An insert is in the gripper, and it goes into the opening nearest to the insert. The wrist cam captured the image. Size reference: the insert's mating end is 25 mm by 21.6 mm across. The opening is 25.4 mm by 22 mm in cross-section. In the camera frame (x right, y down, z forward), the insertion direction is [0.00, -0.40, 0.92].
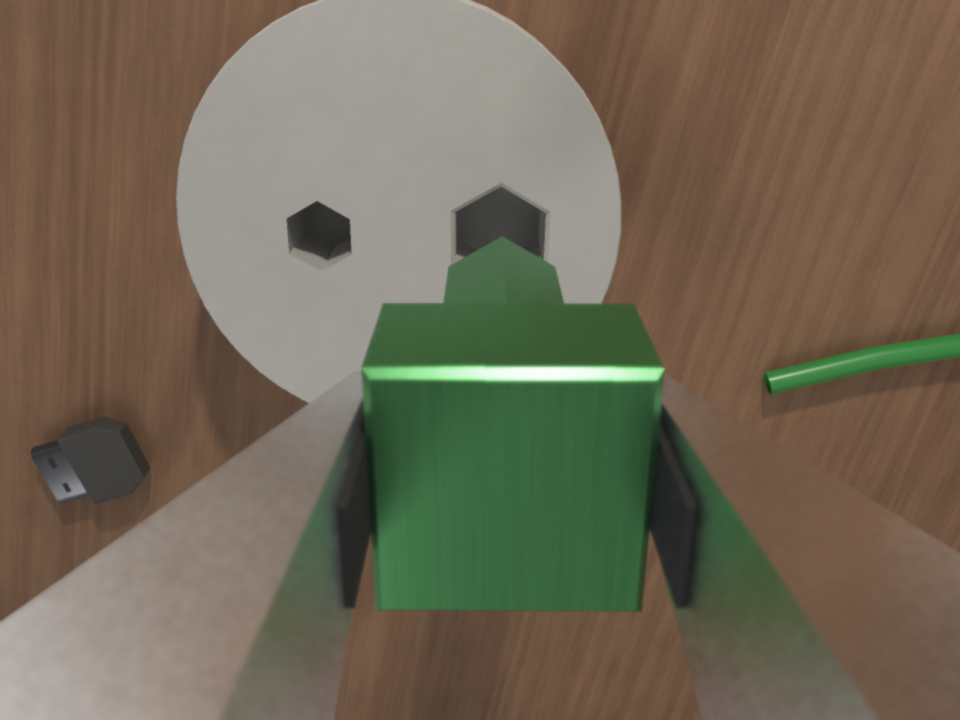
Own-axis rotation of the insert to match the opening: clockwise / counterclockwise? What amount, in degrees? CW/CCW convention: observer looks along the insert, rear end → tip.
clockwise, 1 degree
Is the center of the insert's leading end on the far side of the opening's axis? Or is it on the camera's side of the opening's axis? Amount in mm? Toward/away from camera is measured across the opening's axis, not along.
far side, 2 mm
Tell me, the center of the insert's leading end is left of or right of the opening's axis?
left
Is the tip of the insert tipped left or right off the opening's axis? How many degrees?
0 degrees
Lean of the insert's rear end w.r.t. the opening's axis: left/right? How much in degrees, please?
0 degrees
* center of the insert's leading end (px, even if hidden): [501, 293]
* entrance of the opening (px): [500, 239]
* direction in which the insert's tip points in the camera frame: [0.01, -0.39, 0.92]
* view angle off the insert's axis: 19 degrees
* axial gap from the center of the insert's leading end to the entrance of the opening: 35 mm
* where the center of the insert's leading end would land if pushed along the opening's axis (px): [498, 246]
